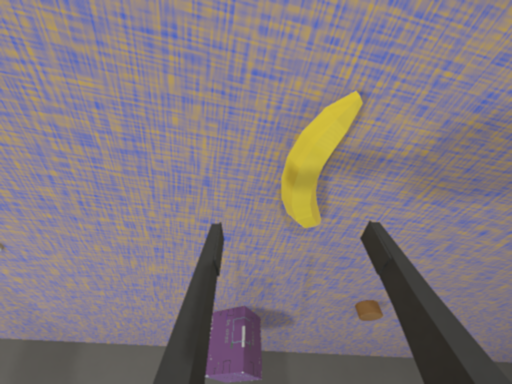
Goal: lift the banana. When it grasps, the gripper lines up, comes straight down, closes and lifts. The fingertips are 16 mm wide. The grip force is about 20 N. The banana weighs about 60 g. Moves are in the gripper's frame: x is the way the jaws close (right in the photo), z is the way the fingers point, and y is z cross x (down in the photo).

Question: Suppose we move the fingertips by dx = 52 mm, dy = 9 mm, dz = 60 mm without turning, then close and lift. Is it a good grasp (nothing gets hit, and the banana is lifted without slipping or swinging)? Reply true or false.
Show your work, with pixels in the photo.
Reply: Open fingertips: (296, 179) and (394, 178)
Their height above the table: 15 mm
Way in: a finger hits the banana at (297, 188).
Answer: false
